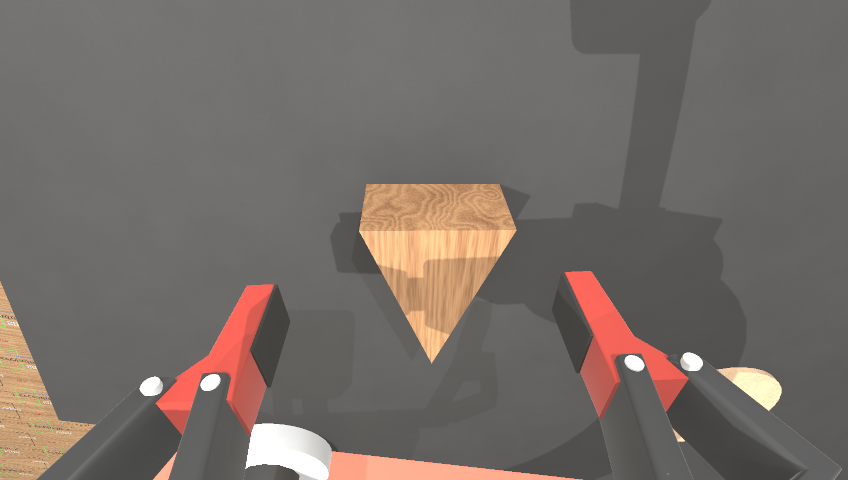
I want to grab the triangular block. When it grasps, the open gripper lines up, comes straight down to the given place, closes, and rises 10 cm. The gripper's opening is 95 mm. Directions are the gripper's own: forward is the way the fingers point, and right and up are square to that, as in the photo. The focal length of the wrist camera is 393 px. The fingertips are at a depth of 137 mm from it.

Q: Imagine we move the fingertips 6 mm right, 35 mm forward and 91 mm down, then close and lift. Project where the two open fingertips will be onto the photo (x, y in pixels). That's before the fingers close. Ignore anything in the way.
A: (349, 368) and (518, 361)

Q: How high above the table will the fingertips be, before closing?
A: 25 mm

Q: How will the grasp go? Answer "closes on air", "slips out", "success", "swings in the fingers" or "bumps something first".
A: closes on air
